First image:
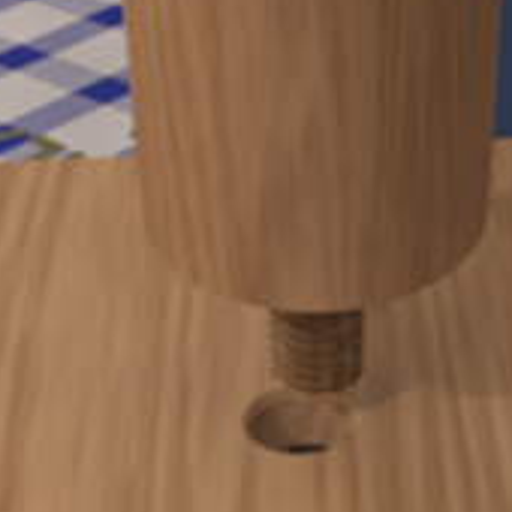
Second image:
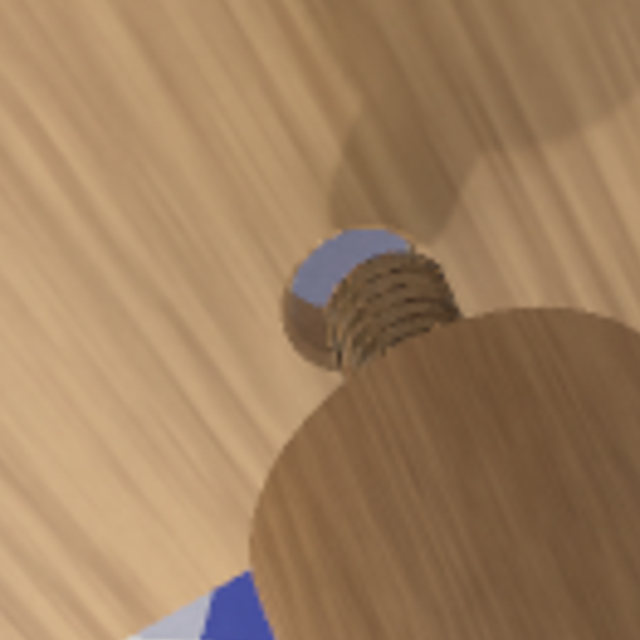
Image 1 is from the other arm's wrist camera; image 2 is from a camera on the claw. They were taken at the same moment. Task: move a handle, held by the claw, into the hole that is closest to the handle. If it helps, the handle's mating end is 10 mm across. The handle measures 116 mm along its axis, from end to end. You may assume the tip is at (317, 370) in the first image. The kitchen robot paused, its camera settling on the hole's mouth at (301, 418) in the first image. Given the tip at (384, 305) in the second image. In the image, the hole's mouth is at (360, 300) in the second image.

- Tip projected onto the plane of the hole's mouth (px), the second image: (371, 268)
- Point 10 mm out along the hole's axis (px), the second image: (387, 381)
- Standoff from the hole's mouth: 4.7 mm
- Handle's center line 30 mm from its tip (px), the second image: (511, 597)
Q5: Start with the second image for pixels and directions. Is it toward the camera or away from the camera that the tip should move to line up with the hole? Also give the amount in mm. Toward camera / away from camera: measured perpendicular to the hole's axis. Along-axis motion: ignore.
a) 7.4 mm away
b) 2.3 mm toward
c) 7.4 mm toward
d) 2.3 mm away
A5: d
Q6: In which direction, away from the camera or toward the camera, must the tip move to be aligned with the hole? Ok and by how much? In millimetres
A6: Away, 2.3 mm
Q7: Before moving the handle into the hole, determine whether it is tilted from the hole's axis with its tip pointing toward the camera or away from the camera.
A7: Toward
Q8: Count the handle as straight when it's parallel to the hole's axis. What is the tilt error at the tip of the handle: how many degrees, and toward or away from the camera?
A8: 6.9° toward the camera
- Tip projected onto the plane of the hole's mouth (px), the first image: (319, 406)
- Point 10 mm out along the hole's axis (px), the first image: (295, 337)
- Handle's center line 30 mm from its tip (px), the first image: (313, 118)
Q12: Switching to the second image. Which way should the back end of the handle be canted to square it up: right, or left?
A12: It should be canted left.
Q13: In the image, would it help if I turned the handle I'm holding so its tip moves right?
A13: Yes
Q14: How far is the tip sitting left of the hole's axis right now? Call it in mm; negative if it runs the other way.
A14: -1.6
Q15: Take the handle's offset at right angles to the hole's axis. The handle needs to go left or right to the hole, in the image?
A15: Left
